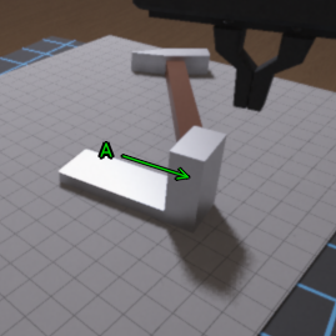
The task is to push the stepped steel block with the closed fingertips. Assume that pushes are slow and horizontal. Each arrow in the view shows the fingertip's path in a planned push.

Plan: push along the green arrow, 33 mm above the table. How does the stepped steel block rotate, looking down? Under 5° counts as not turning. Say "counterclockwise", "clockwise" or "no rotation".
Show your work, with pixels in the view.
The push goes from (122, 155) to (187, 176).
In the view, it goes mostly right.
The center of mass is at (161, 180). Projected to the push's height, it's at (162, 168).
The push's line passes through the center of mass.
Pushing right, through the center of mass, slides it with almost no turn.
Answer: no rotation
